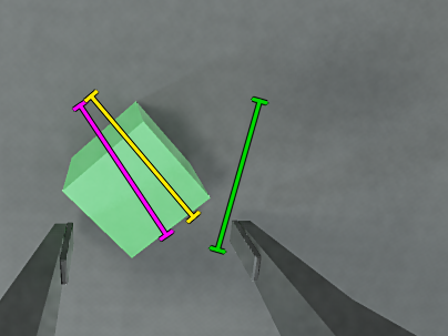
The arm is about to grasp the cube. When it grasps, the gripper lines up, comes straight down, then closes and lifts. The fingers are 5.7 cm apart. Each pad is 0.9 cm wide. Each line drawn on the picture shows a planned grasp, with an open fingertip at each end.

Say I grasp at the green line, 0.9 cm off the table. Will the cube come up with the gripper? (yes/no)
no
